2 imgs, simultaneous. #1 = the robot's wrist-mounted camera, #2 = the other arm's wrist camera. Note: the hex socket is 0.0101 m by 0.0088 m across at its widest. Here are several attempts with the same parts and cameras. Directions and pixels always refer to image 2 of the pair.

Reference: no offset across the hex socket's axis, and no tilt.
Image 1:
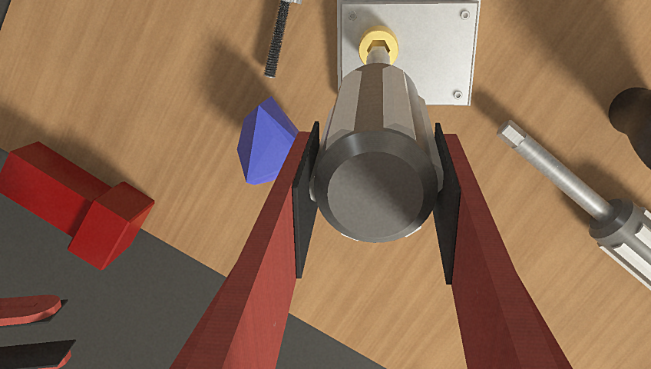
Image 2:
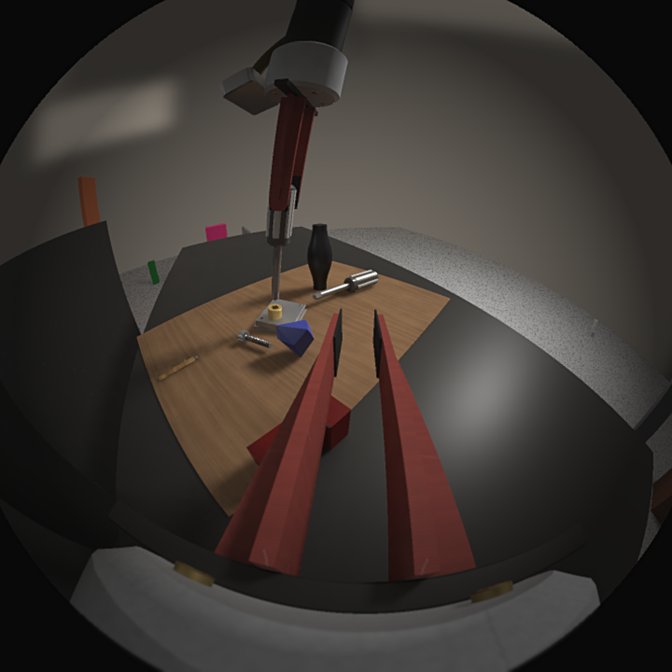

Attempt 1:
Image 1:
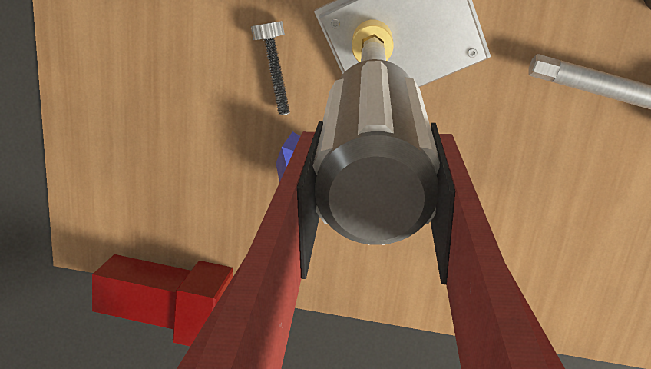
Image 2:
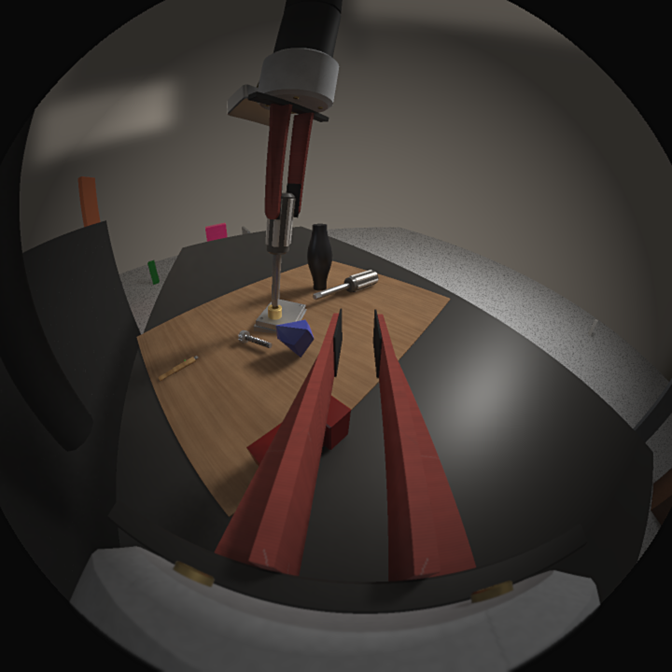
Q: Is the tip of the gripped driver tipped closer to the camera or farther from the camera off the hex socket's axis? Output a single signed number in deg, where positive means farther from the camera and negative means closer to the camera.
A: -0.2
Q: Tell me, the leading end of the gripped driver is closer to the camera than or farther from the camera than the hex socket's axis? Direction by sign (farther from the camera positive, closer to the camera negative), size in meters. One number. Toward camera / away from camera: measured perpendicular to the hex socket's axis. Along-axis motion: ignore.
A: 0.0002
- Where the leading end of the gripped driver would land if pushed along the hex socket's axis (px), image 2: (275, 307)
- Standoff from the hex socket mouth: 0.0030 m

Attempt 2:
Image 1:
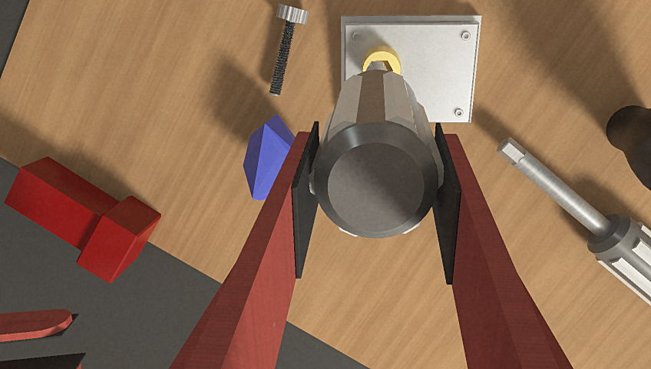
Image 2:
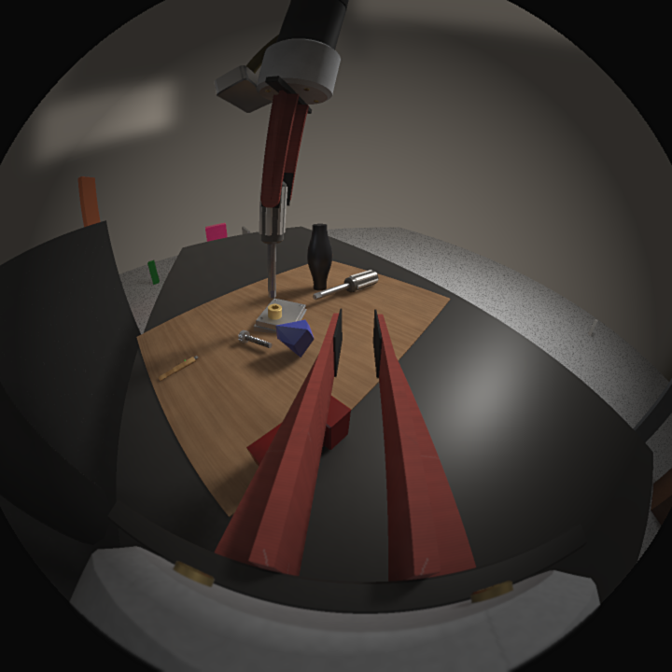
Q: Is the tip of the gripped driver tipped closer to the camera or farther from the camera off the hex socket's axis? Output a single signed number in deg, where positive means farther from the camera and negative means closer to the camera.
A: -1.3
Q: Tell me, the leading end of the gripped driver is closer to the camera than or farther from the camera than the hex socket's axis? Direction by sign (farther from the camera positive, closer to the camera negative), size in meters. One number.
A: -0.0009
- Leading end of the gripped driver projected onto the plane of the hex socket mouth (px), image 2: (272, 307)
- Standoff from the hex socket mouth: 0.0145 m

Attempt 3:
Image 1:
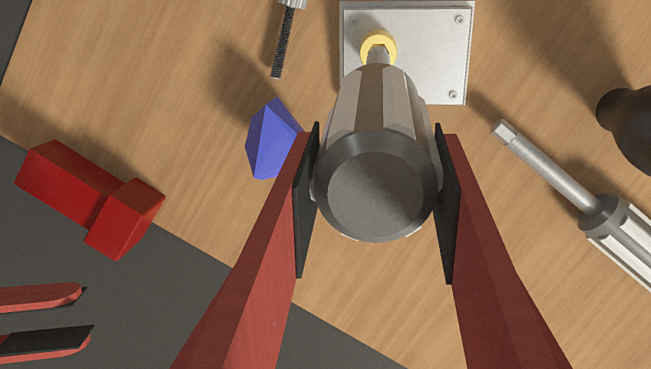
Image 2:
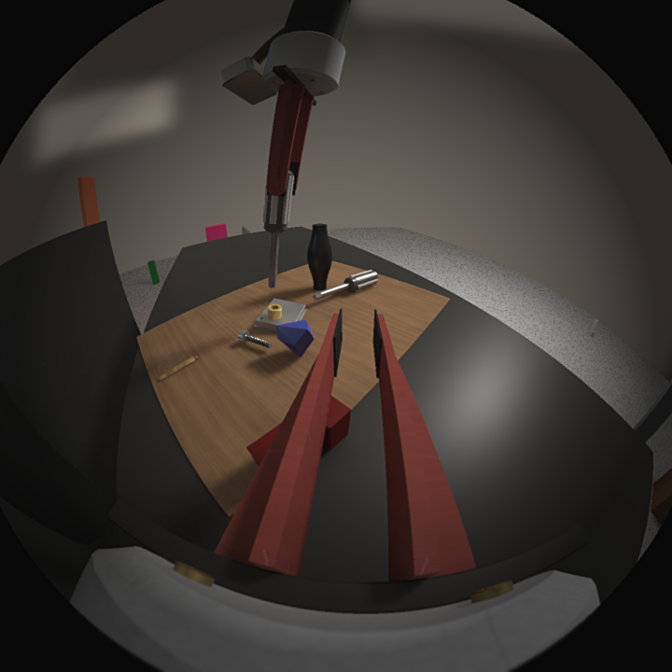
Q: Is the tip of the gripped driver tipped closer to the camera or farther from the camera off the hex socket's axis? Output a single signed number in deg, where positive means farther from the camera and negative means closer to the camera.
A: 0.0
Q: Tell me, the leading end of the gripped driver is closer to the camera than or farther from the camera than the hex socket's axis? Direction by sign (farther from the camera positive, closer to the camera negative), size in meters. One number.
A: 0.0016
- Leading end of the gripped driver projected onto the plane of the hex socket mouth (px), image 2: (271, 306)
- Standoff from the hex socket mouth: 0.0263 m

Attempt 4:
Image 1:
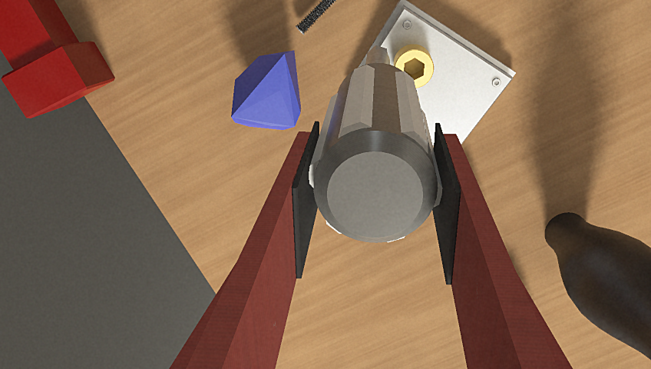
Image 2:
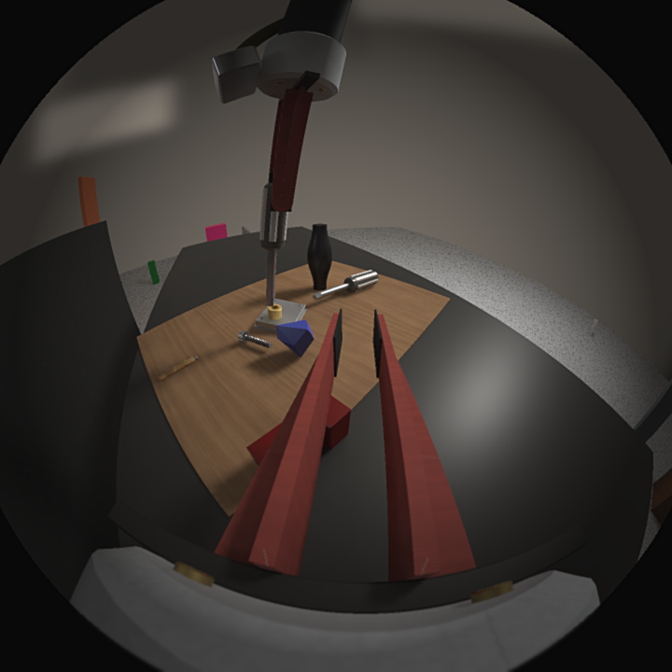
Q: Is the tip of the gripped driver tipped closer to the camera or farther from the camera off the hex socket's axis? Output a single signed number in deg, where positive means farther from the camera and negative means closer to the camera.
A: 0.0
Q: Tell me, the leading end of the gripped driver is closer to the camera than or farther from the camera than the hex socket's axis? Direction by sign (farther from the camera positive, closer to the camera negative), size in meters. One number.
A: -0.0169
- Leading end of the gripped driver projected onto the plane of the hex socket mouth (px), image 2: (270, 314)
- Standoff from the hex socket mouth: 0.0131 m
